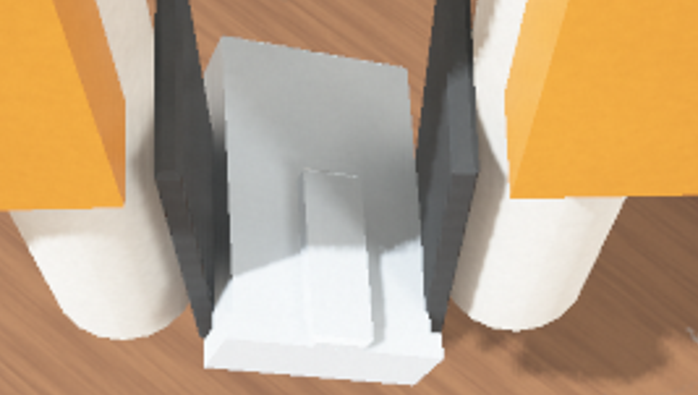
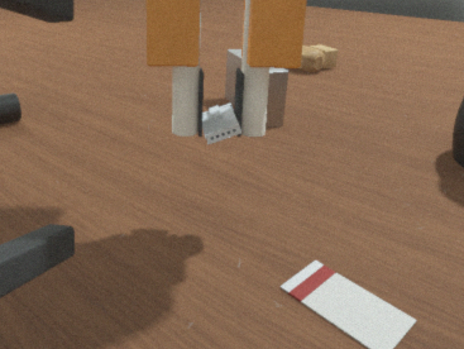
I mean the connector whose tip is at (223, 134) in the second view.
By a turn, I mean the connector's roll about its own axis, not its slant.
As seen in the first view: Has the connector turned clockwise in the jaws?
yes
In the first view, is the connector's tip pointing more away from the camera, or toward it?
away
